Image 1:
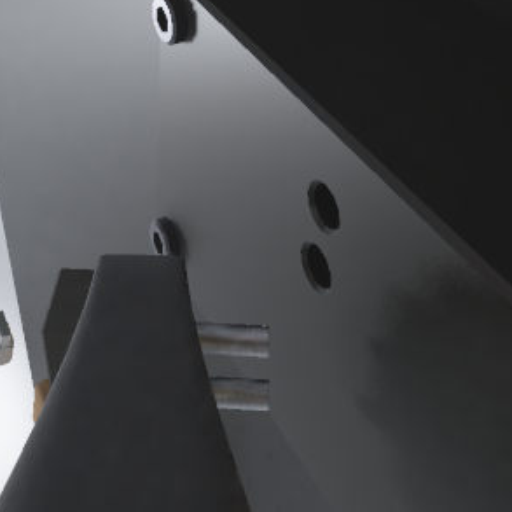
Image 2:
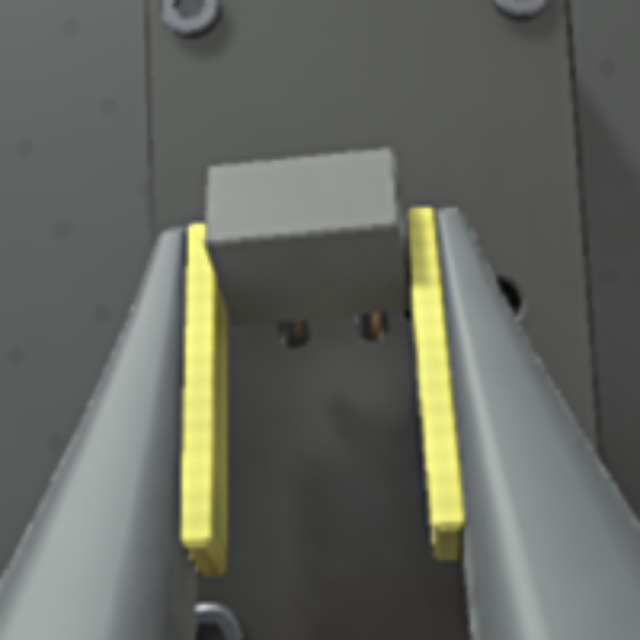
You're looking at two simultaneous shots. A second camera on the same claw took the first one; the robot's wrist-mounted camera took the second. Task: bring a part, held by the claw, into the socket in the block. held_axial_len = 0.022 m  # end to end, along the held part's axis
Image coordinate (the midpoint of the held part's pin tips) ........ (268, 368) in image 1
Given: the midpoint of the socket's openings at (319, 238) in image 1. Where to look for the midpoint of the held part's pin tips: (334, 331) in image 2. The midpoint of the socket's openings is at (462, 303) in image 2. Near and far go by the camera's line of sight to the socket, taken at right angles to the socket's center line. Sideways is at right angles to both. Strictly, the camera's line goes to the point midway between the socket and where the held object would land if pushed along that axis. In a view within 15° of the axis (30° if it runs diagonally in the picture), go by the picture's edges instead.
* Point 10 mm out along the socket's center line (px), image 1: (232, 266)
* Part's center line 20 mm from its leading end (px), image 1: (80, 357)
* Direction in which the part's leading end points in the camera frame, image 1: [0.99, 0.01, -0.15]
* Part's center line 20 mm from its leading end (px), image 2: (304, 210)
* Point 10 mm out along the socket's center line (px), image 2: (468, 298)
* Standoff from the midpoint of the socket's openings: 6.3 mm
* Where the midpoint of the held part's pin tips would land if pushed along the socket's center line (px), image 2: (336, 333)
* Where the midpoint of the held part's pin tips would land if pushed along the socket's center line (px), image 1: (320, 349)
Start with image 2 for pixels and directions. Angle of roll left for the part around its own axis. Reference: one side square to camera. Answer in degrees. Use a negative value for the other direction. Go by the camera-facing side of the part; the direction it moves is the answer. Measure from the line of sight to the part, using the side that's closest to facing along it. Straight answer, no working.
11
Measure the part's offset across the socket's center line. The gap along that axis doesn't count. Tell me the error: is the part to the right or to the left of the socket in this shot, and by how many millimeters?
To the left, 13.4 millimeters
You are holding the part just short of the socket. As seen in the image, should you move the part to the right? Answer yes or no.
Yes
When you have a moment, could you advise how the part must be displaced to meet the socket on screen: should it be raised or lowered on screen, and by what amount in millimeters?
Raised, 3.2 mm
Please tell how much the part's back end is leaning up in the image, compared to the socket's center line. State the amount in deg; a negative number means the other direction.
31
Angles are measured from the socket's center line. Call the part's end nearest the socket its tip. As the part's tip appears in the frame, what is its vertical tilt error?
Tip tilted down
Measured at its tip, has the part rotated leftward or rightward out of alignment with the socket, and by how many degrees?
Rightward, 6°
